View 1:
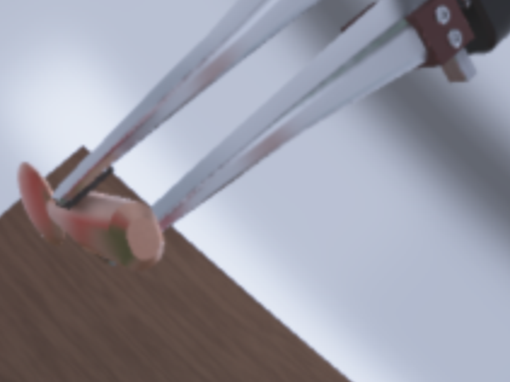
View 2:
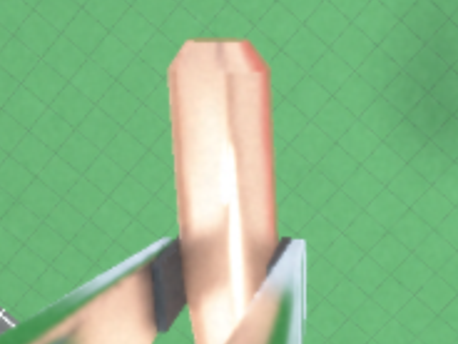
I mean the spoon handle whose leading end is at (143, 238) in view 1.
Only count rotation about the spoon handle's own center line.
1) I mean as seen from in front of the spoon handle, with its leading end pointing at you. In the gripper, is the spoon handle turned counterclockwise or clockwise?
clockwise
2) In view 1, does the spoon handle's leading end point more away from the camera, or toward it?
toward
